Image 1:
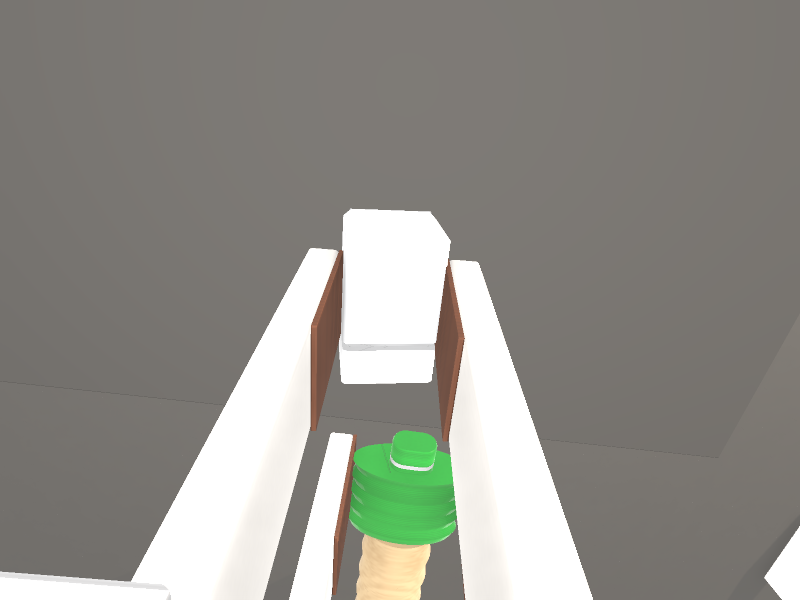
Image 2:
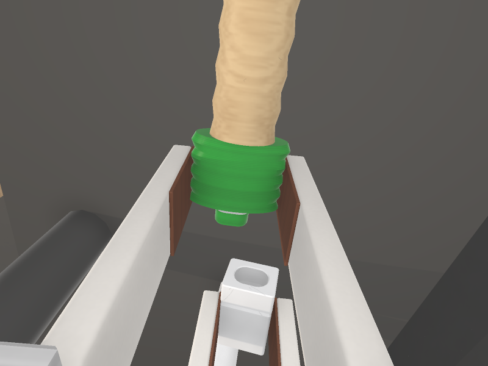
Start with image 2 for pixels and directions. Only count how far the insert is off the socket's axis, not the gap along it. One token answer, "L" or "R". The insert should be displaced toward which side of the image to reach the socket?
R
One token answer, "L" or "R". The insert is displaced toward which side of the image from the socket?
L
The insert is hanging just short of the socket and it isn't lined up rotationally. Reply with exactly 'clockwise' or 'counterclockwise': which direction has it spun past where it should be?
counterclockwise
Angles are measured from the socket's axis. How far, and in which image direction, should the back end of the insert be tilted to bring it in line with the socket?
2° to the left
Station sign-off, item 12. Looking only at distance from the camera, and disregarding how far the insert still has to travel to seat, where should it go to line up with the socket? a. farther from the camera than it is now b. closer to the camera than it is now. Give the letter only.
b
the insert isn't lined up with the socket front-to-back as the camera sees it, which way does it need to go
forward, toward the camera
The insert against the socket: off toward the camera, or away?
away
